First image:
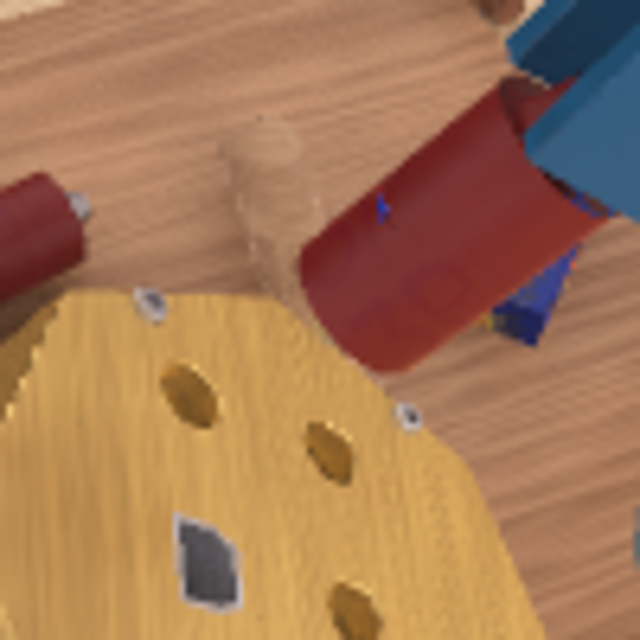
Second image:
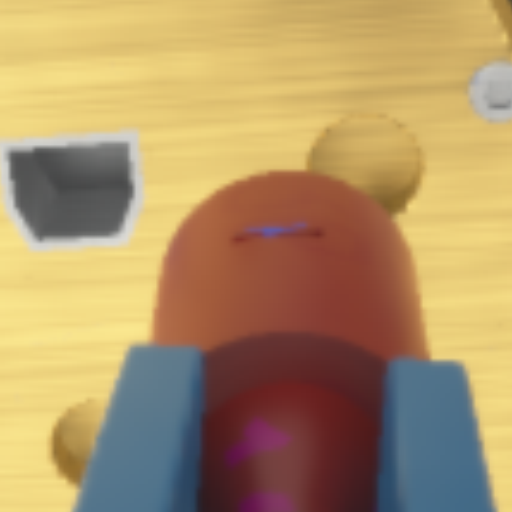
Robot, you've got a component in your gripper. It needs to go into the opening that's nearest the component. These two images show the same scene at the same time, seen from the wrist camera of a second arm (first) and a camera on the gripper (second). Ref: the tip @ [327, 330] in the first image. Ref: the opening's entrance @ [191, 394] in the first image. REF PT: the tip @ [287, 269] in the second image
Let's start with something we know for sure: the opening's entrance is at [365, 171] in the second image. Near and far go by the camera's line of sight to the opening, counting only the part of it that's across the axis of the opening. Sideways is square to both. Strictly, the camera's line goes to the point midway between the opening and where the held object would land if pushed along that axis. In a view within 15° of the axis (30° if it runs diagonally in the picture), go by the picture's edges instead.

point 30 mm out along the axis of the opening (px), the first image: [316, 299]
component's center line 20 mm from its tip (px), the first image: [421, 256]
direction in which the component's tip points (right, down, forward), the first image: [-0.63, 0.49, 0.60]
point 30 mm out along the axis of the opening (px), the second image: [367, 265]
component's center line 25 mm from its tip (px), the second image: [287, 367]
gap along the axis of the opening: 31.8 mm
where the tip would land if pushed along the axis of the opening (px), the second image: [295, 169]
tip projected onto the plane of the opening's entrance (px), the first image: [191, 431]

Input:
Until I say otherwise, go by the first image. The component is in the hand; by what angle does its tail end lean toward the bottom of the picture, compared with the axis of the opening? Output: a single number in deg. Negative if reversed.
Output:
-1

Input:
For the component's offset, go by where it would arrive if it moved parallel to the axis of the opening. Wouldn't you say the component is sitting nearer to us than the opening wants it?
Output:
Yes

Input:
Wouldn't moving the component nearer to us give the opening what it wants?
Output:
No

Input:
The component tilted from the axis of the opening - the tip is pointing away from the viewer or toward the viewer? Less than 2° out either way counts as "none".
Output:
none

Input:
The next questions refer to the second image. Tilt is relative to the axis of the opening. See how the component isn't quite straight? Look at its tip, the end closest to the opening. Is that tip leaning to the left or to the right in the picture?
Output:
Left

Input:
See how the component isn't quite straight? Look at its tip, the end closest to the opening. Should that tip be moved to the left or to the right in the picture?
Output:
Right
